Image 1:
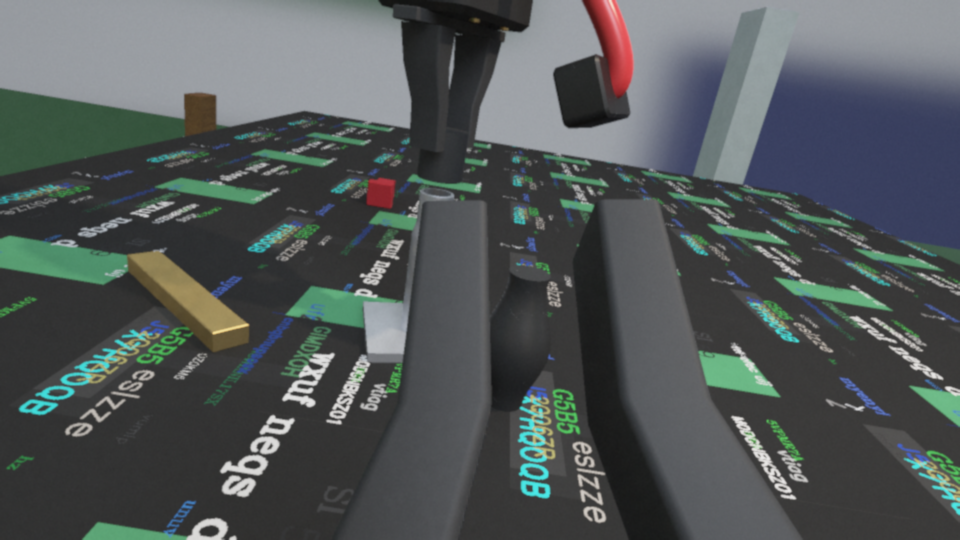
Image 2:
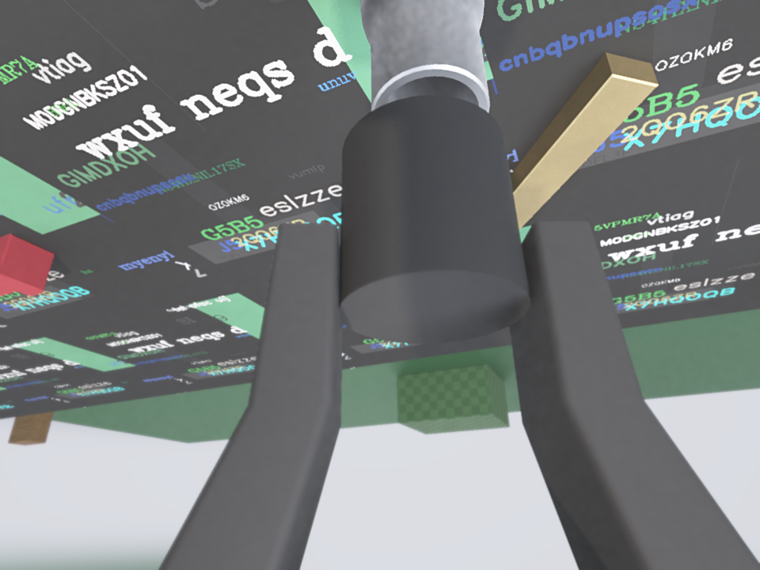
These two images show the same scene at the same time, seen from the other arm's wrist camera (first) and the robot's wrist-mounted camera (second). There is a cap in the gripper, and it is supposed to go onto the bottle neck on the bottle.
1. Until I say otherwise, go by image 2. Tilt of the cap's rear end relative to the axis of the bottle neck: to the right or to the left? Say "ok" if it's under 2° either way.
ok
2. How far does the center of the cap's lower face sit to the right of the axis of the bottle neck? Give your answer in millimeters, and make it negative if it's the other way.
-1.8
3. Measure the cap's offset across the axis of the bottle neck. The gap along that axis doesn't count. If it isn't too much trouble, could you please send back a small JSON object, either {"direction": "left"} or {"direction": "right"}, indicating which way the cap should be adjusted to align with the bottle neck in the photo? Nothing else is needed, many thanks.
{"direction": "right"}
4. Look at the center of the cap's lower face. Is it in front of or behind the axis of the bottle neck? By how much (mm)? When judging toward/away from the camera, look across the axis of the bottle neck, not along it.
0.5 mm behind
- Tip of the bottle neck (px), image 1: (437, 192)
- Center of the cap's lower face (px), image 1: (439, 178)
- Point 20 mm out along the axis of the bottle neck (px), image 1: (441, 159)
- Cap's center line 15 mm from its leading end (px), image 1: (442, 152)
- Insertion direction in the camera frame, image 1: [-0.16, 0.92, 0.35]
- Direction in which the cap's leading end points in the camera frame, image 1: [-0.16, 0.92, 0.35]
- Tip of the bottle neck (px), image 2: (430, 115)
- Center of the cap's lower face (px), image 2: (422, 156)
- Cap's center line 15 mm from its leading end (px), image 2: (427, 232)
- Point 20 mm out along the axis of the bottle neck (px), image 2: (437, 212)
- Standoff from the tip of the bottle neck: 8.3 mm
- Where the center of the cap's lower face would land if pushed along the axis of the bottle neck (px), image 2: (420, 118)
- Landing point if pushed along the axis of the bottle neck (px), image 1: (437, 191)
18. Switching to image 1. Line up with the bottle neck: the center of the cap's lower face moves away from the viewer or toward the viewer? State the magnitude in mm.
1.9 mm toward
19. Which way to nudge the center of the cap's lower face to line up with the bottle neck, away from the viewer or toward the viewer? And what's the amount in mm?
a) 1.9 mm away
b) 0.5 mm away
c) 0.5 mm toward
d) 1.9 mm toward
d
